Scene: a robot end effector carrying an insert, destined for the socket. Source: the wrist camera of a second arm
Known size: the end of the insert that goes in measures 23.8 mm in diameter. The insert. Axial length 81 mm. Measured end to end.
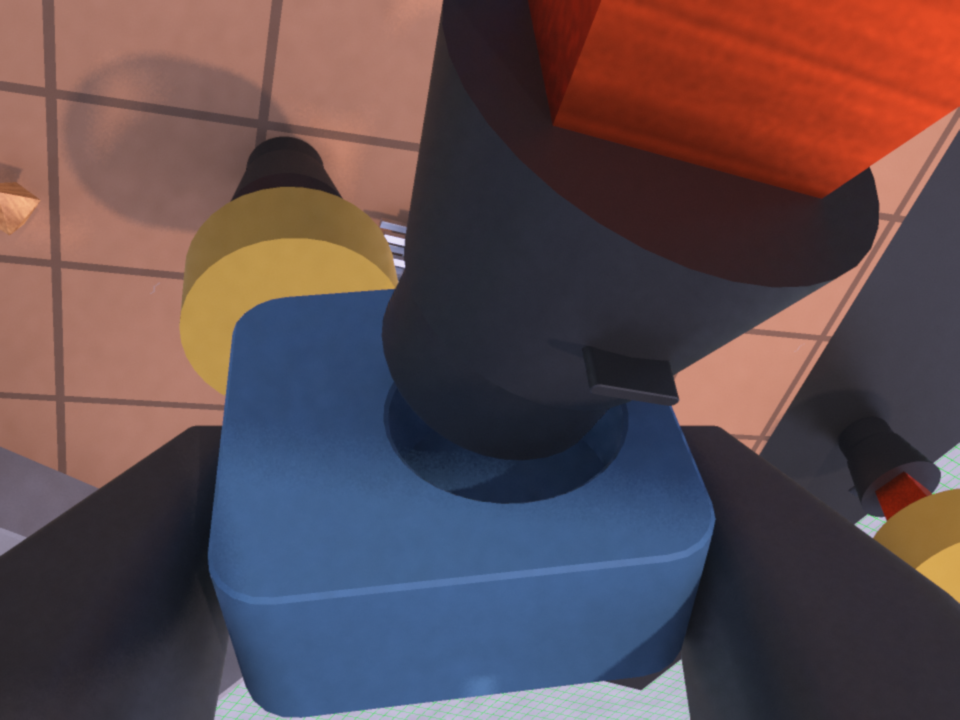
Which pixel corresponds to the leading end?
(491, 361)
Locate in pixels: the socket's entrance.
(505, 409)
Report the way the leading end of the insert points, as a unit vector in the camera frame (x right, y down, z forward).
[-0.37, 0.57, 0.73]
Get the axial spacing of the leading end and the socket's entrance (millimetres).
5
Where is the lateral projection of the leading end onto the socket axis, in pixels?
(506, 374)
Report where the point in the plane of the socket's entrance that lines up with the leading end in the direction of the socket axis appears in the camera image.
(490, 396)
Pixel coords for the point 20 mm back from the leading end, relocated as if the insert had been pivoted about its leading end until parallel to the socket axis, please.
(493, 188)
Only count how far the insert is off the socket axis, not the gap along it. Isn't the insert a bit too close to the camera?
No
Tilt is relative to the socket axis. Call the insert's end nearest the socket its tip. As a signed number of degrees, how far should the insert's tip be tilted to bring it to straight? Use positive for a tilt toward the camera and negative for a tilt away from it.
+10.6°
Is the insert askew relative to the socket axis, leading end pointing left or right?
Left
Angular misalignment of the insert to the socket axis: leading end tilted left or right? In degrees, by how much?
22.1° left
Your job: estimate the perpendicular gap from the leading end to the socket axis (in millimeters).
2
